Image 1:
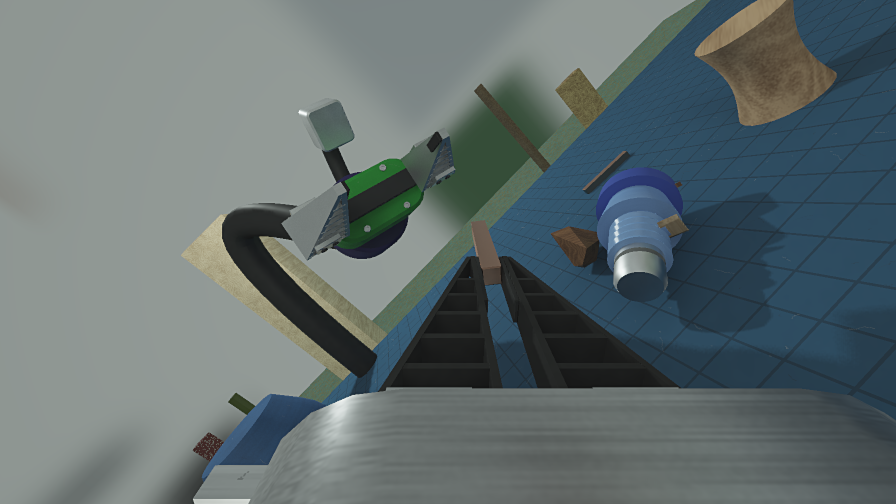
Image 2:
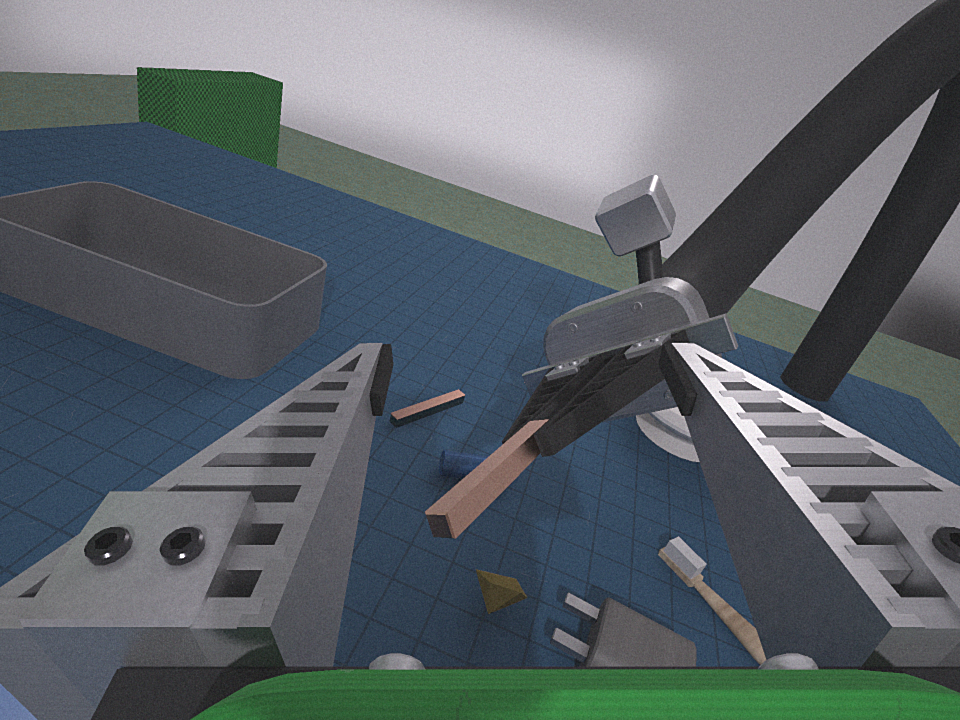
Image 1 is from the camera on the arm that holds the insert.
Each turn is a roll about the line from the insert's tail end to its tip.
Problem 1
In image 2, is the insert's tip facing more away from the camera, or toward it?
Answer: toward
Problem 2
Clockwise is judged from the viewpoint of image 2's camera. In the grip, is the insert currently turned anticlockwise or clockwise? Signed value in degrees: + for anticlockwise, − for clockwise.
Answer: -7
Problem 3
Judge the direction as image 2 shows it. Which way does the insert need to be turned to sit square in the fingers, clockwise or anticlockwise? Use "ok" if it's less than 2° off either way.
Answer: anticlockwise
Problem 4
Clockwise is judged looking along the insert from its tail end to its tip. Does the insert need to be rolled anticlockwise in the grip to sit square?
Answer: no
